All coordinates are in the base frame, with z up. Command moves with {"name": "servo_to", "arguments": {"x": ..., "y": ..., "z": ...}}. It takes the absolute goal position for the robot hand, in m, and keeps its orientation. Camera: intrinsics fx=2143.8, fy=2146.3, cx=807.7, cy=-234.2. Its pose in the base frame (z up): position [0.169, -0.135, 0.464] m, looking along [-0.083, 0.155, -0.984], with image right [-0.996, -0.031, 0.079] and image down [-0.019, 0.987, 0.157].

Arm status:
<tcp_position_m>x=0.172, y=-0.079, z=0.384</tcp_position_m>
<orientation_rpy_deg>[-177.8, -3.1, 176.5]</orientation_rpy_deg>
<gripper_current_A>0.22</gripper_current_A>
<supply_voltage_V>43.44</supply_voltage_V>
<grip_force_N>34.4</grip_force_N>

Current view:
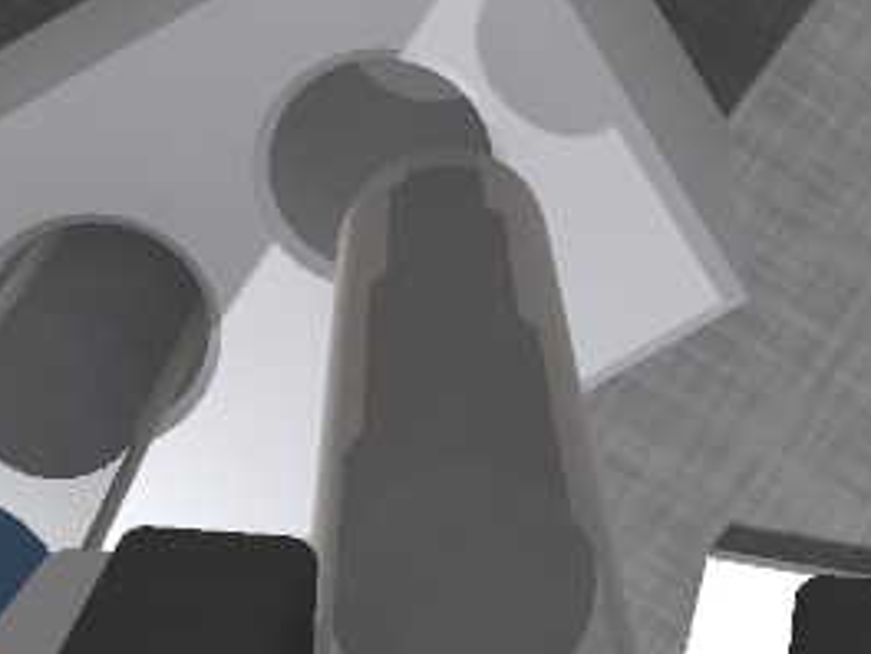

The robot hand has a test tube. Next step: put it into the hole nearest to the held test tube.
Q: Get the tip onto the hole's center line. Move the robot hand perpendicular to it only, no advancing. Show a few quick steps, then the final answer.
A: Now at x=0.172, y=-0.079, z=0.384
Move by x=0.006, y=-0.003, z=0.000
x: 0.172 + 0.006 = 0.178
y: -0.079 - 0.003 = -0.082
z: 0.384 + 0.000 = 0.384
Answer: {"name": "servo_to", "arguments": {"x": 0.178, "y": -0.082, "z": 0.384}}
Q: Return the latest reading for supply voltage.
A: 43.44 V
